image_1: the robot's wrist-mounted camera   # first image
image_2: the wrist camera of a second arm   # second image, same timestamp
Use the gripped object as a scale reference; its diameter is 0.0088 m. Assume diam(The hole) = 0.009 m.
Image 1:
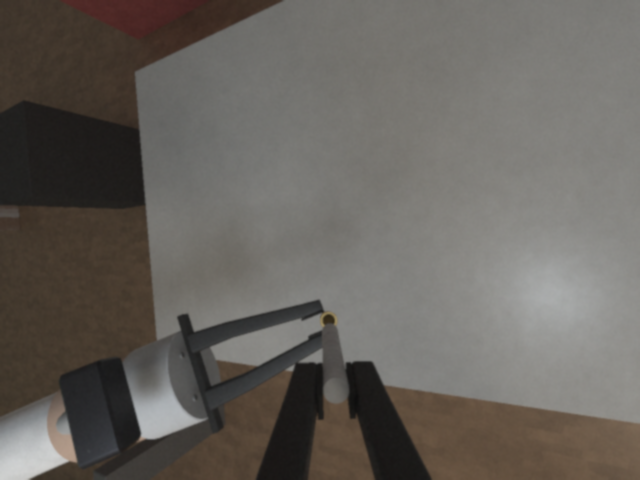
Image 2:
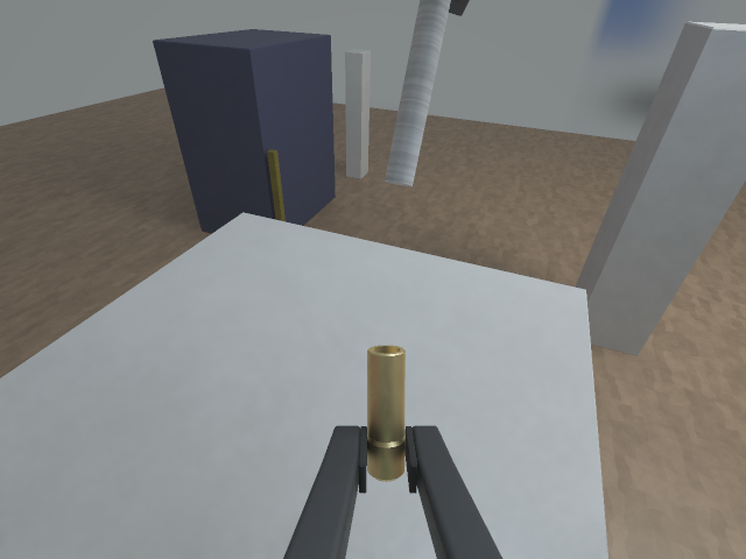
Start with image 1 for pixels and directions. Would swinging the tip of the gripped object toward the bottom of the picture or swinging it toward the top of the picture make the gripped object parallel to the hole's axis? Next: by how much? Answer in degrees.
down, 12°
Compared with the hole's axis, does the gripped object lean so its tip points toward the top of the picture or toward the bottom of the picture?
up
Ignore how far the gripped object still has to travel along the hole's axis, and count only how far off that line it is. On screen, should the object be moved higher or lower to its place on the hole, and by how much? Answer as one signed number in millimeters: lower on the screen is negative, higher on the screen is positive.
+4.2 mm
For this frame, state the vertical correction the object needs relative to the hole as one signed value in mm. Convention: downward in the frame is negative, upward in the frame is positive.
+4.2 mm
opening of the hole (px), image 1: (328, 320)
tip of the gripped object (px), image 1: (329, 331)
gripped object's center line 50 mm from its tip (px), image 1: (333, 365)
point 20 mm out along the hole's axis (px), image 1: (329, 321)
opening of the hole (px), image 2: (386, 349)
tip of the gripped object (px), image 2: (398, 183)
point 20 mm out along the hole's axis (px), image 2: (386, 288)
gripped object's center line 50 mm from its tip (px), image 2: (433, 9)
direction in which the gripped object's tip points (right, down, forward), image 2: [-0.19, 0.97, 0.16]
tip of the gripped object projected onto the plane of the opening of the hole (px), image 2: (397, 351)
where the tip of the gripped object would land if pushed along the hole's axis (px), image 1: (327, 326)
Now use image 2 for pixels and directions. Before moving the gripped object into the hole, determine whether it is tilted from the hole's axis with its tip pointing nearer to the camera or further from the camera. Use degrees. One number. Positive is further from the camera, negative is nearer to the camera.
4
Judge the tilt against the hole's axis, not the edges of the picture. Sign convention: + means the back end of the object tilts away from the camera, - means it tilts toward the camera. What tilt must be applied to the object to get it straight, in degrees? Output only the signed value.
+4
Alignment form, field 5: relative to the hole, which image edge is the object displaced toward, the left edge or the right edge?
Right edge
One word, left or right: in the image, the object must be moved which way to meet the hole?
left
